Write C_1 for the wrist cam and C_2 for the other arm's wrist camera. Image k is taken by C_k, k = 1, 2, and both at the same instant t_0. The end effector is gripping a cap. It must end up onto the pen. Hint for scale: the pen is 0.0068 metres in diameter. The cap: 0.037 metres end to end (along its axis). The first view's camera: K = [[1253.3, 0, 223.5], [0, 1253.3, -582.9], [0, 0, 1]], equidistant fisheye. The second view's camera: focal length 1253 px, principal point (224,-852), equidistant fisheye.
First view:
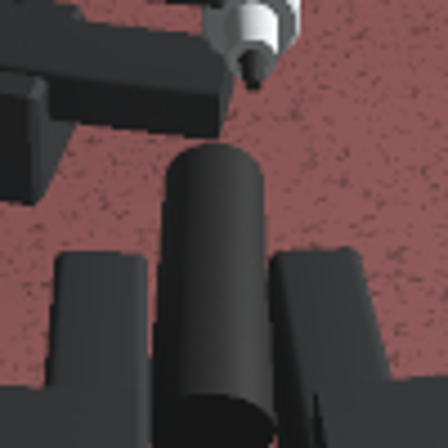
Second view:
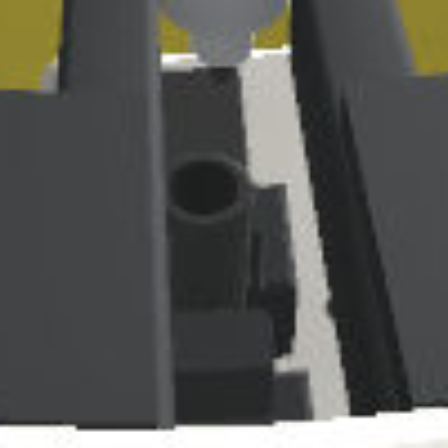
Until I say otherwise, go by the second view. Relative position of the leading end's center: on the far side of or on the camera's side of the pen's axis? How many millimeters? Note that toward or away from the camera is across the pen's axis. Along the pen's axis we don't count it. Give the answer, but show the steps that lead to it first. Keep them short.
The second view: leading end at (203,187), pen at (221,76)
The first view: leading end at (213,179), pen at (253,85)
Let g be the gap along the axis, d the offset away from the second view's camera, and s the offset to the right in the second view
s ≈ -1.6 mm
In the second view it looks 13.1 mm out along the axis: 0.59 g - 0.8 d - 0.01 s = 13.1
In the first view it looks -4.5 mm across the axis (right is positive): 1.0 d = -4.5
Solving: g = 16.1 mm, d = -4.5 mm
=> camera's side, 4.5 mm
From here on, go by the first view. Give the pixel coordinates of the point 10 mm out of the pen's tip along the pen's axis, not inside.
(255,134)
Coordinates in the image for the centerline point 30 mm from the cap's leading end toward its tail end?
(211,376)
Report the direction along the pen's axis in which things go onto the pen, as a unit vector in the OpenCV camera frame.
[0.00, -0.06, 1.00]
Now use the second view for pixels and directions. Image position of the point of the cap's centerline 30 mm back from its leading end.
(203,300)
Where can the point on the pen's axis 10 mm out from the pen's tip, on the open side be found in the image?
(219,127)
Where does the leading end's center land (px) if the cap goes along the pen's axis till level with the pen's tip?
(204,109)
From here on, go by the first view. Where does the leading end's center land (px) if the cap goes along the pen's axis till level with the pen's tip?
(214,97)
